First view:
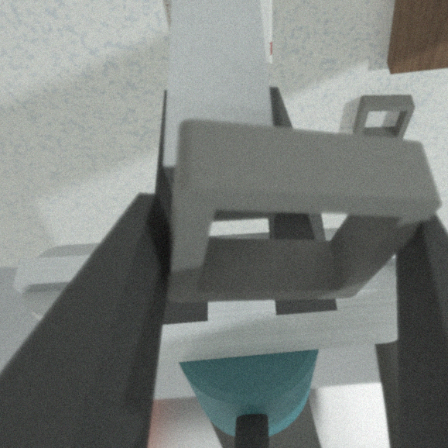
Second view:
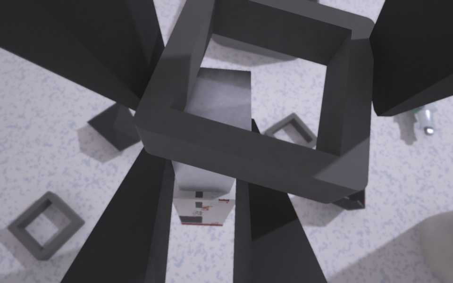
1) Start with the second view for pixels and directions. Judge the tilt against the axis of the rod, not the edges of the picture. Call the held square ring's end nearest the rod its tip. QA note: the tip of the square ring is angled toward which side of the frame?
Left

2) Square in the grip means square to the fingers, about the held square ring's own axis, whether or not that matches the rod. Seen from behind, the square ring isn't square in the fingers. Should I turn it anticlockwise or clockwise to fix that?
anticlockwise

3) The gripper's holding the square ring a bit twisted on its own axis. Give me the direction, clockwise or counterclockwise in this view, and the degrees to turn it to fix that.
Counterclockwise, 13°

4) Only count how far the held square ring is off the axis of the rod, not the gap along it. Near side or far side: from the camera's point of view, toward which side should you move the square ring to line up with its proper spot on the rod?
Near side

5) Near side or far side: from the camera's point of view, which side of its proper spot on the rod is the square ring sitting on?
Far side

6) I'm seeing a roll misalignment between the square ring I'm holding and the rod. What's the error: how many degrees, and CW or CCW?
13° CW

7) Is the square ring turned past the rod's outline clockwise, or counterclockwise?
clockwise

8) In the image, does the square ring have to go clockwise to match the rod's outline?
No.

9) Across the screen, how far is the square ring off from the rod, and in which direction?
10.8 mm to the right

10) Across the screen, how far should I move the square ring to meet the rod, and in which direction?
10.8 mm to the left
